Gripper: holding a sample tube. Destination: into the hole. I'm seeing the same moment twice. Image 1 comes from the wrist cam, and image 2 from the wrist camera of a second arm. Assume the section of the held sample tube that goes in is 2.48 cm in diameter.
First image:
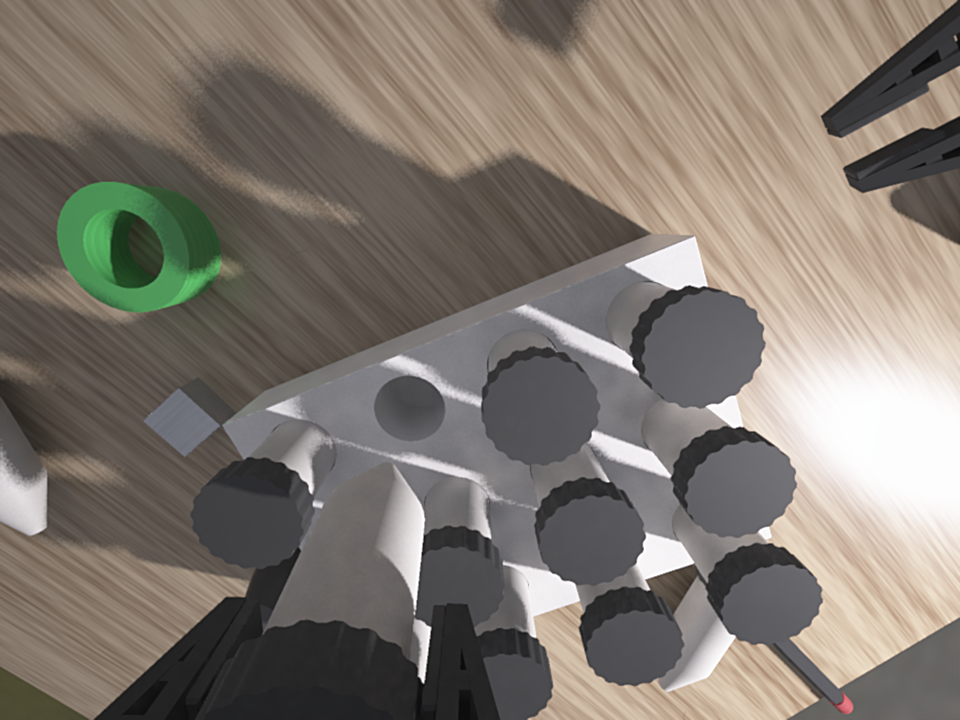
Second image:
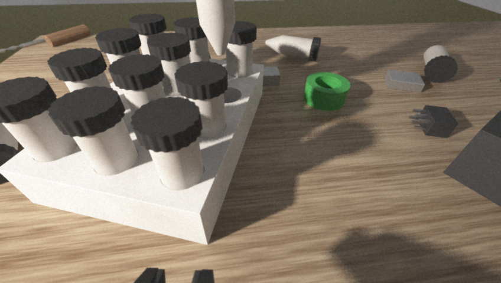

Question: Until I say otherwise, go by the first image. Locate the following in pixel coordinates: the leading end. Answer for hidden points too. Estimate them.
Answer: x=386, y=471

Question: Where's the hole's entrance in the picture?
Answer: x=409, y=409

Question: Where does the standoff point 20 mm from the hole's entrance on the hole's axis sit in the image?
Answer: x=401, y=434

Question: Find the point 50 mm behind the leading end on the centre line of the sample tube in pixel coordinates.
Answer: x=346, y=616

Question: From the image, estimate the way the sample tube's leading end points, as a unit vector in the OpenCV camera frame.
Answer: [-0.05, -0.29, 0.95]

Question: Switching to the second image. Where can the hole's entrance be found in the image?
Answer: x=226, y=94

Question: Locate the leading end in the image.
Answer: x=220, y=53

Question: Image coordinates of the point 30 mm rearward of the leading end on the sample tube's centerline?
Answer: x=216, y=10

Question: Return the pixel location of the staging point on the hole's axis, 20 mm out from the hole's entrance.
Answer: x=225, y=72

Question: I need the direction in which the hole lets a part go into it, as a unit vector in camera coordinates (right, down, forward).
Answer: [-0.01, 0.73, 0.68]

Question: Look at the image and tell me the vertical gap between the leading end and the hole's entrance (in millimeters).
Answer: 33.1 mm

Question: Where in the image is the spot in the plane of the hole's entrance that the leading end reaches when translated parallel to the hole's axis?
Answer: x=223, y=91

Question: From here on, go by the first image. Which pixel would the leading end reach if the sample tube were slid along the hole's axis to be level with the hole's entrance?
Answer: x=403, y=423

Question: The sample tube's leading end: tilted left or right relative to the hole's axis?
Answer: left

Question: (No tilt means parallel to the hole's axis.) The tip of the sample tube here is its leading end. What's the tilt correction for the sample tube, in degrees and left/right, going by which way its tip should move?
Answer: 2° right

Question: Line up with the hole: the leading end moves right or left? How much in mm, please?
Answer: right, 0.6 mm

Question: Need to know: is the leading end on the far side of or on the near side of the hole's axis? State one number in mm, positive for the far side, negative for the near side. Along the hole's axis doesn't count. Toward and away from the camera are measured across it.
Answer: +6.0

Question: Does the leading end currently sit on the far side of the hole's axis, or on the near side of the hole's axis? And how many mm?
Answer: far side, 6.0 mm
